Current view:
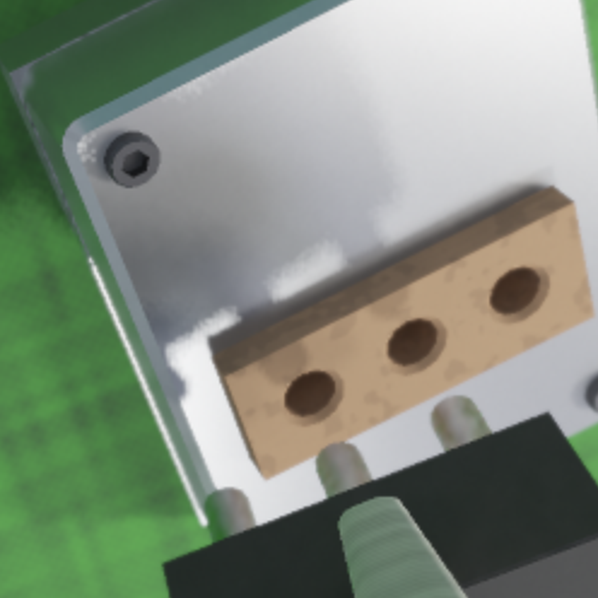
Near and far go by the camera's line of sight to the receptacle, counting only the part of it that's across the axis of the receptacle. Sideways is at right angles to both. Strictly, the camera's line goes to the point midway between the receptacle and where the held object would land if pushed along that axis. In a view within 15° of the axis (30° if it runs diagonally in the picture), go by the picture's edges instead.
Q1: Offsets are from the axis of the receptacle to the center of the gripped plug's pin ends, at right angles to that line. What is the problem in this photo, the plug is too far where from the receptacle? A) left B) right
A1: A

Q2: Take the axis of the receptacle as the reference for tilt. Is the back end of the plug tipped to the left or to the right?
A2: left

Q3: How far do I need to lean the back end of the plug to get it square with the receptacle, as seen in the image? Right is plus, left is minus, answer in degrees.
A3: 8°

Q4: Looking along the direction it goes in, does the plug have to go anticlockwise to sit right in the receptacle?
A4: No

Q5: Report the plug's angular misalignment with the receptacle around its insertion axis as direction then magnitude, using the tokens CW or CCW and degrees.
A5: CCW 3

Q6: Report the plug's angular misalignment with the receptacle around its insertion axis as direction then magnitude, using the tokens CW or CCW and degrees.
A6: CCW 3

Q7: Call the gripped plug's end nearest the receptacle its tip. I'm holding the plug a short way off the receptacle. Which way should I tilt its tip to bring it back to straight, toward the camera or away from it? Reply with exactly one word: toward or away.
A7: toward
